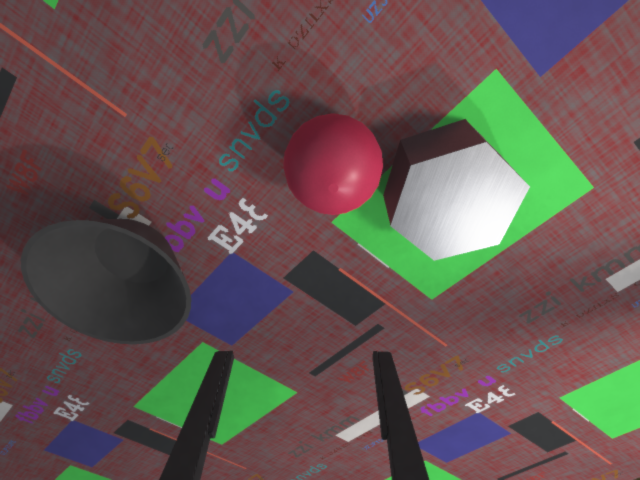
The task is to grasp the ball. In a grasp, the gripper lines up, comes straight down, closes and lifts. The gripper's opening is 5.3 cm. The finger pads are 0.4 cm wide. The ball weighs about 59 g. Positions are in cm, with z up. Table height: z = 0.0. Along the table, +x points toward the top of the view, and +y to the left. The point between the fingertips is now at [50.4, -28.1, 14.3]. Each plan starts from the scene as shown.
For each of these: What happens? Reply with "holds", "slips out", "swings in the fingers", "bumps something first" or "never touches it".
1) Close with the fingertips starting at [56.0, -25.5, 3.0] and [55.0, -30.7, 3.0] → bumps something first
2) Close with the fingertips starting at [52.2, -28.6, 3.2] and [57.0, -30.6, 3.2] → bumps something first
